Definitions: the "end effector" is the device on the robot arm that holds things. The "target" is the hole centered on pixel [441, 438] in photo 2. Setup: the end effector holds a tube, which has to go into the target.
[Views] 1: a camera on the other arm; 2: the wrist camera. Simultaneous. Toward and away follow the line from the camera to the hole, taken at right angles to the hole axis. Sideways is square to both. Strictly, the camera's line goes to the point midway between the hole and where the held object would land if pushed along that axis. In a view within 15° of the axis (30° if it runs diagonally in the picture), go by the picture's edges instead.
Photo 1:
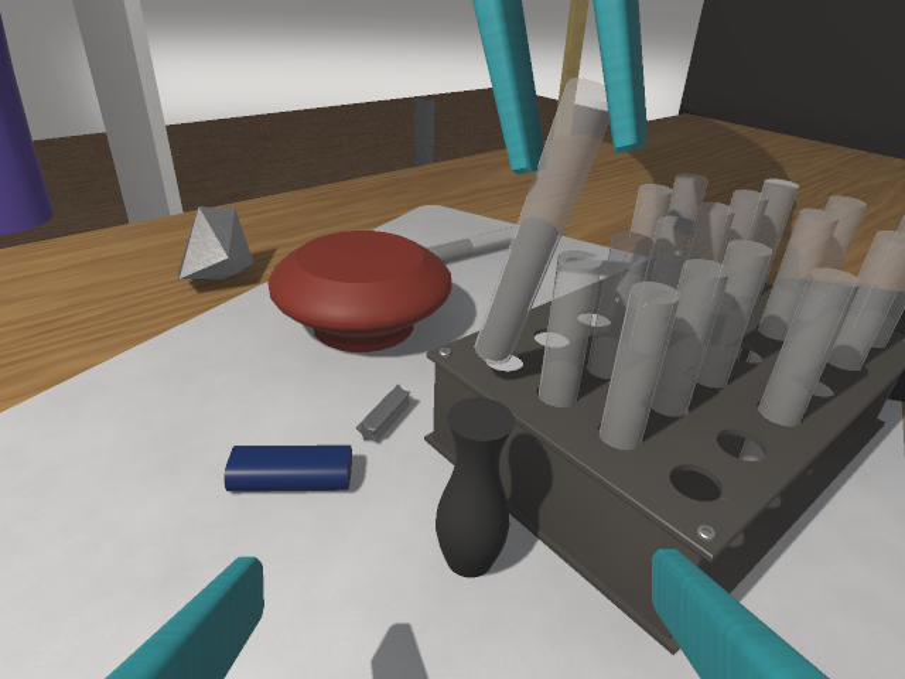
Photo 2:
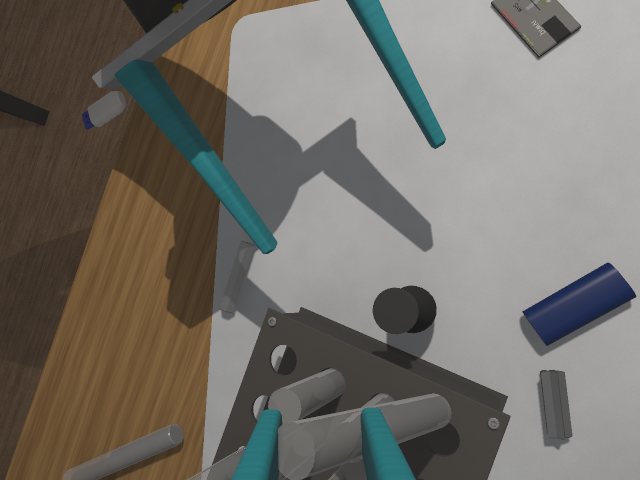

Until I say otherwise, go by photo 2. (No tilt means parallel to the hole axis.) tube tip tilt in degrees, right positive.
15.4
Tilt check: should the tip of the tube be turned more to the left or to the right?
left
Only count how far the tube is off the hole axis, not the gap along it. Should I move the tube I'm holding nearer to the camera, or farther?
I should move it farther.
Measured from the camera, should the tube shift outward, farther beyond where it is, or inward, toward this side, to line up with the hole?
Outward
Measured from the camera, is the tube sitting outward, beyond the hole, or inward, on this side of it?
Inward
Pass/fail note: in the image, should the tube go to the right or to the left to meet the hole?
To the right
